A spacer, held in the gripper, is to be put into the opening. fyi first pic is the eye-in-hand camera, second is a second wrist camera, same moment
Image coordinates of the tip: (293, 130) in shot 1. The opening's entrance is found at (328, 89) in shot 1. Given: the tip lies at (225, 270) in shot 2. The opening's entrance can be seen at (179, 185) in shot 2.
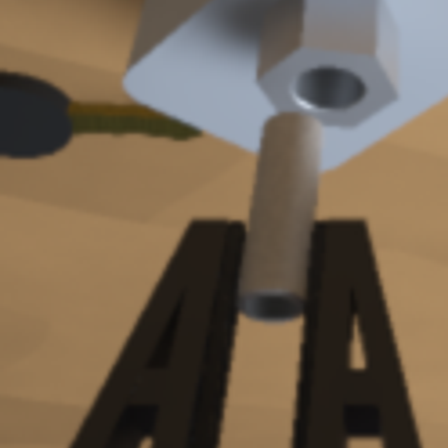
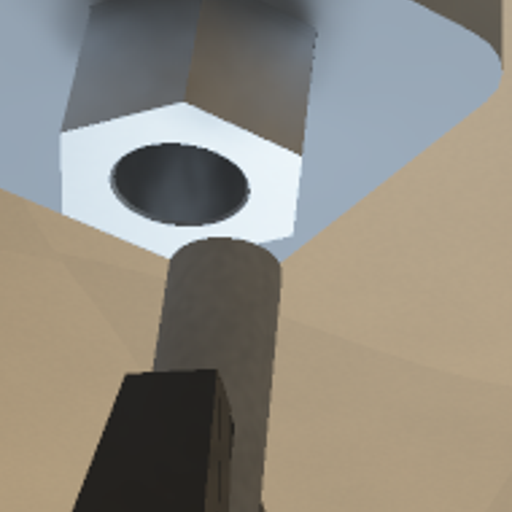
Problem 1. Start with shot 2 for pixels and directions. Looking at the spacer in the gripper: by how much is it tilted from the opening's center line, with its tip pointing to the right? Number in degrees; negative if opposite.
-1
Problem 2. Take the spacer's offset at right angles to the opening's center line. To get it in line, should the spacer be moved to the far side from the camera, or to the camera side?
To the far side from the camera, 4.4 mm.
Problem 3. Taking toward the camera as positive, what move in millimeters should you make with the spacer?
-4.4 mm
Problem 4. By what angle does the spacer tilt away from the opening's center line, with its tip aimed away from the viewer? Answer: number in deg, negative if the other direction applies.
2
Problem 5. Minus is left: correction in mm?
-3.7 mm
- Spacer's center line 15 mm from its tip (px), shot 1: (276, 262)
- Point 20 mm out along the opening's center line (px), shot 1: (318, 251)
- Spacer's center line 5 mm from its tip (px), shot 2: (216, 345)
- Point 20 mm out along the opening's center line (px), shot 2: (127, 484)
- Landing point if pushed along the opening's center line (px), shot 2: (242, 154)
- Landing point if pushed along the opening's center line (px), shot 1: (299, 67)
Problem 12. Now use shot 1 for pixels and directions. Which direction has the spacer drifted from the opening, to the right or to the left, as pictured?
It has drifted to the left.
